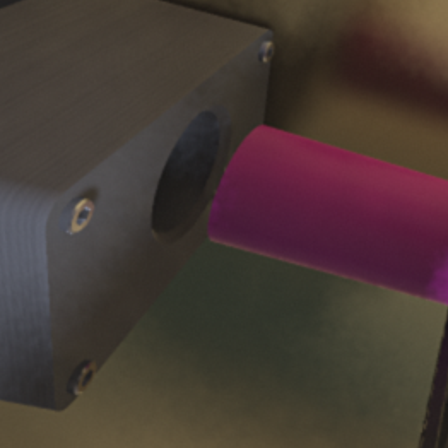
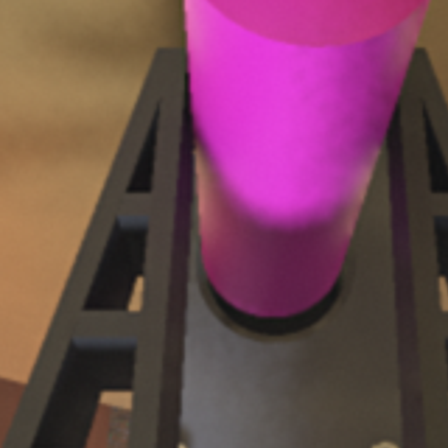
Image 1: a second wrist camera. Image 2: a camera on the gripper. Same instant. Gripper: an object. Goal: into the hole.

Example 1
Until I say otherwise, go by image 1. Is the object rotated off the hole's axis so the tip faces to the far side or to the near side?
Near side

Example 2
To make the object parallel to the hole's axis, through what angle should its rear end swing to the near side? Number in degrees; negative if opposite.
2

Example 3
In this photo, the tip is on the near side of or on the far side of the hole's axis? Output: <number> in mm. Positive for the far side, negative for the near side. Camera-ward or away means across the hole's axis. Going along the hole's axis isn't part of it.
-0.3

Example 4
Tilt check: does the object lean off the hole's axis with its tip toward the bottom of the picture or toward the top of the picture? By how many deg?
Up, 3 deg

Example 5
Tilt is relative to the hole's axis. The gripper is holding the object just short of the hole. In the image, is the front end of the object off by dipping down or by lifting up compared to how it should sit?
up
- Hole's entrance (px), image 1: (195, 172)
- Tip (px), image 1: (240, 181)
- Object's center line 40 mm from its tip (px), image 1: (407, 229)
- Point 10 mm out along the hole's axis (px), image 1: (239, 183)
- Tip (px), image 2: (272, 246)
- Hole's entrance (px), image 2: (275, 263)
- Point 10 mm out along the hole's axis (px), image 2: (275, 247)
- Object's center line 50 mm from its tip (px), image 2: (286, 141)
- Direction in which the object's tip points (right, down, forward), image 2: [-0.06, 0.47, 0.88]
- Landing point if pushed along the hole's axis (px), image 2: (273, 263)
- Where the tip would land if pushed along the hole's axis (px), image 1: (195, 171)

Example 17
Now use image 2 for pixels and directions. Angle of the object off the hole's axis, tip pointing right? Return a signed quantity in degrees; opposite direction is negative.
-3

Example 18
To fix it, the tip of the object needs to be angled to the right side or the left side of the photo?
It needs to be angled to the right side.
